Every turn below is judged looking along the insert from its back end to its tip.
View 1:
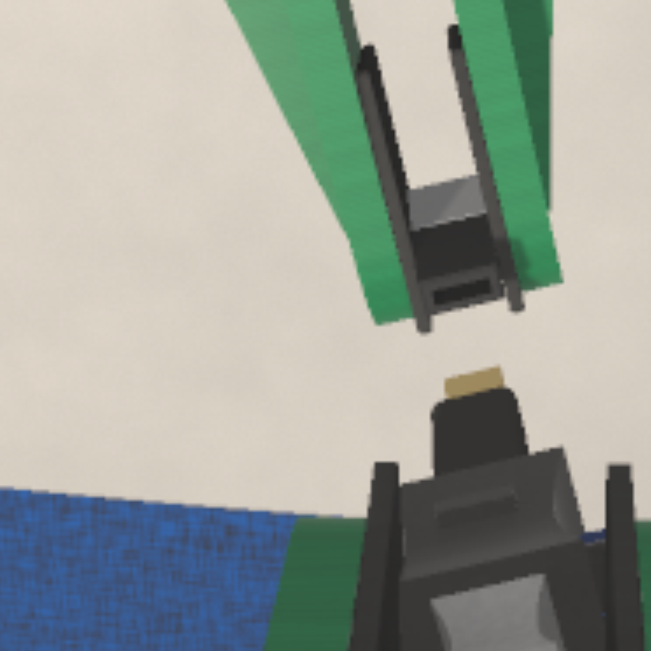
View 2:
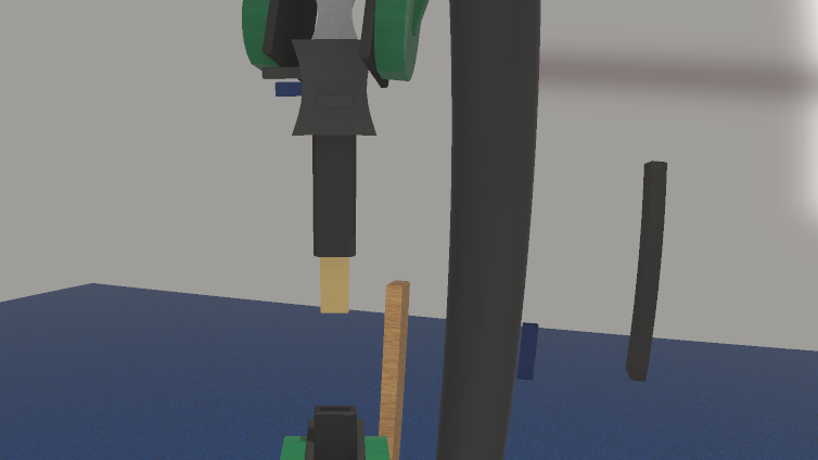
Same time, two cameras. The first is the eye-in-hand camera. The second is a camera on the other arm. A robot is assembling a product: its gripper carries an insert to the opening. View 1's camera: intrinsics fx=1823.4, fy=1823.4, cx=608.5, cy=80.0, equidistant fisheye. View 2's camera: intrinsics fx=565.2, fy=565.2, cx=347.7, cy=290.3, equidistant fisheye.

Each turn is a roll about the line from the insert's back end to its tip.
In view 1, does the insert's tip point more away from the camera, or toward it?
away
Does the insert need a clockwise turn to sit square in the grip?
yes
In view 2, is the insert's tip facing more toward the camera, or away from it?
away
